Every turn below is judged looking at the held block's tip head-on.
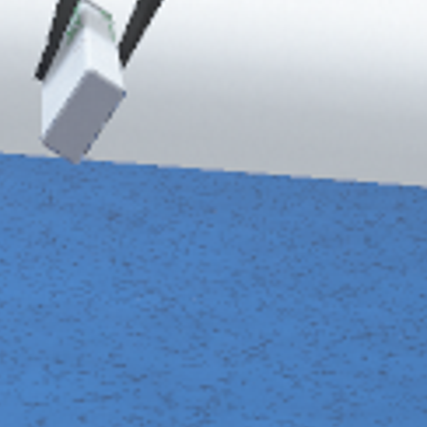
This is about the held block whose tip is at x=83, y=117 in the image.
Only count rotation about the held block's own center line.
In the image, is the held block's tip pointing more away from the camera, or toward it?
Toward

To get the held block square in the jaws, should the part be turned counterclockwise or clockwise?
Counterclockwise

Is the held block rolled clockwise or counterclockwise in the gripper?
Clockwise
